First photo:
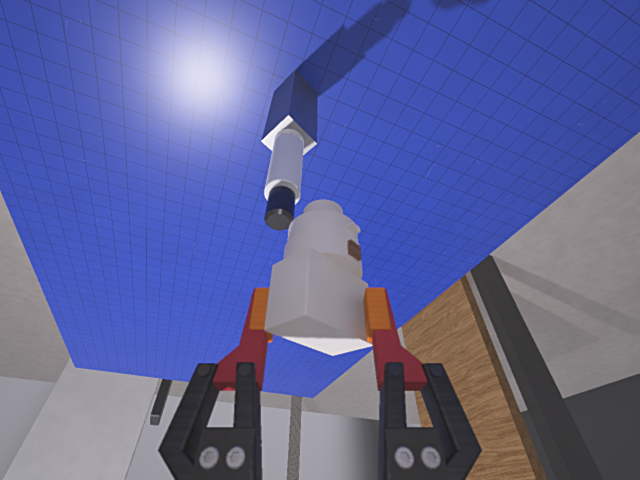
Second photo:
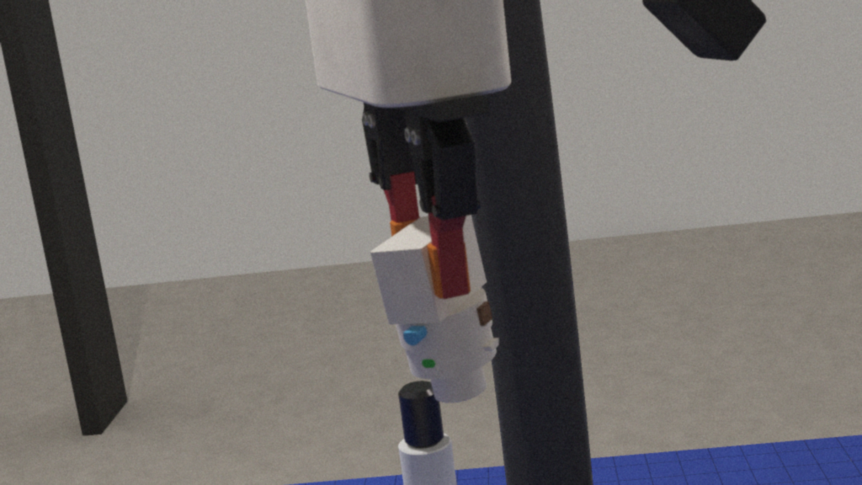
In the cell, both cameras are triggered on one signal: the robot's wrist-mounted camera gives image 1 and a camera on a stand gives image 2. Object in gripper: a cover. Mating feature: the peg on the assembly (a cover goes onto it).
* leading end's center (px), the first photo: (323, 213)
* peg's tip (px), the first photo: (278, 222)
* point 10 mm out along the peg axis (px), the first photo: (277, 234)
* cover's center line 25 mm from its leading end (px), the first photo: (322, 249)
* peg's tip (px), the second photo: (417, 386)
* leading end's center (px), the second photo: (460, 391)
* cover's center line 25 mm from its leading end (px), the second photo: (447, 336)
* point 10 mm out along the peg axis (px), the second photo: (414, 365)
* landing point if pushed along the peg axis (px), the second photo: (461, 400)
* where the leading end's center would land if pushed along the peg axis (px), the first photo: (323, 208)
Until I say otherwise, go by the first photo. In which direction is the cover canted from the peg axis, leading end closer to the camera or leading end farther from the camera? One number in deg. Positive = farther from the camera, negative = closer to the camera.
-7
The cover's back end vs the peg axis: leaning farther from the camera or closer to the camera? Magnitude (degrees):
7° farther
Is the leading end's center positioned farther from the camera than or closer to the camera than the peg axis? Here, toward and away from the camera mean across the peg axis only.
closer
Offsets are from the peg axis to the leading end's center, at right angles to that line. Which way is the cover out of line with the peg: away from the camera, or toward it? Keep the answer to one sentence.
It is out of line toward the camera.
